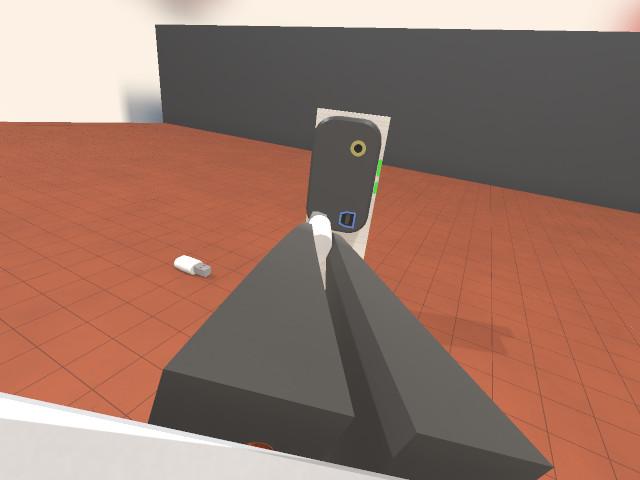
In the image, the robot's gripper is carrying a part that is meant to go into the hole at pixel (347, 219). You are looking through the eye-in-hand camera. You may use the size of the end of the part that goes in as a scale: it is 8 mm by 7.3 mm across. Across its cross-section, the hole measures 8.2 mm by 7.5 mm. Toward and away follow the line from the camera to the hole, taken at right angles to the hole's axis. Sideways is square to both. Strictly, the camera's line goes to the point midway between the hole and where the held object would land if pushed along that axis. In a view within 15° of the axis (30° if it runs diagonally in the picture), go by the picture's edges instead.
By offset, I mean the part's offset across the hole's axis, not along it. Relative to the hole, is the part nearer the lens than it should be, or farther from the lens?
Nearer

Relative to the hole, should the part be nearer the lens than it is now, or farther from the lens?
Farther

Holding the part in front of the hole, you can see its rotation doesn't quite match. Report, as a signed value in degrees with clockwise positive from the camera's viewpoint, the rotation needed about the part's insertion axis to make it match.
-17.1 degrees

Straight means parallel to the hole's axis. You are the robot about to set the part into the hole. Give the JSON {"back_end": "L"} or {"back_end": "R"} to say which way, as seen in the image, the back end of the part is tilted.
{"back_end": "R"}

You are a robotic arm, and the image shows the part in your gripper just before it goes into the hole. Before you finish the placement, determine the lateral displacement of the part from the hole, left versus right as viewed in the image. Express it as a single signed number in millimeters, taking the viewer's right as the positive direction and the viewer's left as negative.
-15.3 mm

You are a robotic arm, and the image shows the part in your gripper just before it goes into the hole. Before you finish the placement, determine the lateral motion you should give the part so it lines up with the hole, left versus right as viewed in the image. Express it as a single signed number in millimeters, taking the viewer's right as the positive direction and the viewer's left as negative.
+15.3 mm
